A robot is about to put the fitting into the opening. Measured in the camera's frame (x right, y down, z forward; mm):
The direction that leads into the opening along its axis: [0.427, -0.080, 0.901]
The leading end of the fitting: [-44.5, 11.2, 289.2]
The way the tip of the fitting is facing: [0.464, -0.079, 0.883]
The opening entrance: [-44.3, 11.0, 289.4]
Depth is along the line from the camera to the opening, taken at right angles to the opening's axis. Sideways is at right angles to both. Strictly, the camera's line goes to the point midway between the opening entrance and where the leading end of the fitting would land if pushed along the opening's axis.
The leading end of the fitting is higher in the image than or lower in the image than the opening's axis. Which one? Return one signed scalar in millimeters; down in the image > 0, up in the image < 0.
0.2
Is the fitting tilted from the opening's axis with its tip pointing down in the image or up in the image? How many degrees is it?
1° down
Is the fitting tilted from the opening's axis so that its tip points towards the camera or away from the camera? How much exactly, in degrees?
2° towards
